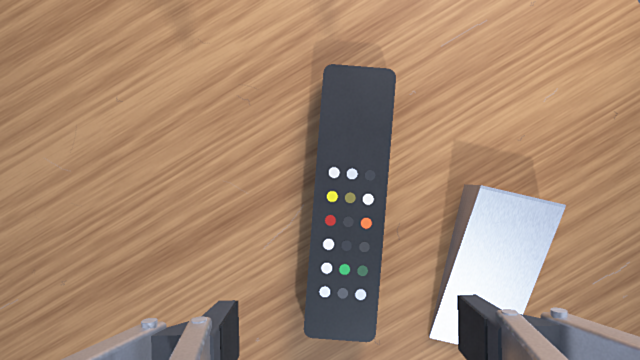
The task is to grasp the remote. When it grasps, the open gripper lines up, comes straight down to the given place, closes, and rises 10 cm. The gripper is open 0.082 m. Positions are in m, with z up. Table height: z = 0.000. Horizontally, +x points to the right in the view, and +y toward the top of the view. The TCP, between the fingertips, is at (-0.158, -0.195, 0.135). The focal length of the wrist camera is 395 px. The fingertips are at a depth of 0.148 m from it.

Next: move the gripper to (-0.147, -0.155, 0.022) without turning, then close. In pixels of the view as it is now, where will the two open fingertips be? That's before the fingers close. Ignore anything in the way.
(288, 200) and (412, 198)

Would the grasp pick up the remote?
No

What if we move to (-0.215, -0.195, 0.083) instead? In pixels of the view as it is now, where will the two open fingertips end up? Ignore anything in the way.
(146, 287) and (308, 283)

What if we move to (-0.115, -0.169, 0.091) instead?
(344, 238) and (512, 234)

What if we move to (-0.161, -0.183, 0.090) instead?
(250, 266) and (417, 262)
